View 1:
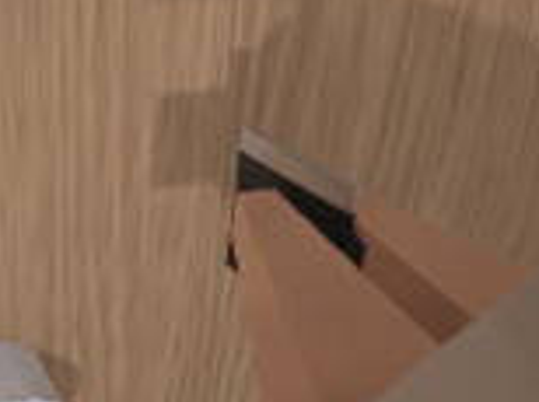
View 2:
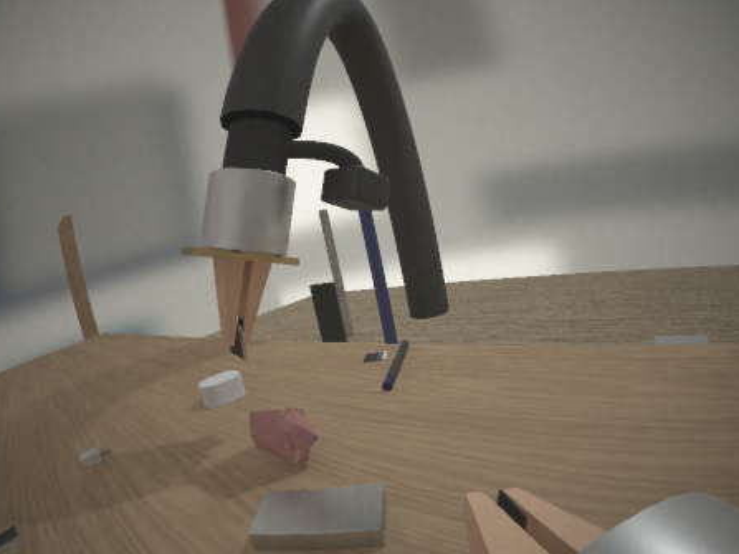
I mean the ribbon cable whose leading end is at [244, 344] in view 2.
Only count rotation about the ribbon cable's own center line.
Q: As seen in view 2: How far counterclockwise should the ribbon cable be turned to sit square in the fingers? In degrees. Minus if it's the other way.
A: -17
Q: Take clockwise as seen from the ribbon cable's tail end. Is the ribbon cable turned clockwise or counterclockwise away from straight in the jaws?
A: Clockwise
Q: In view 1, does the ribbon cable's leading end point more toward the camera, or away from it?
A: Toward
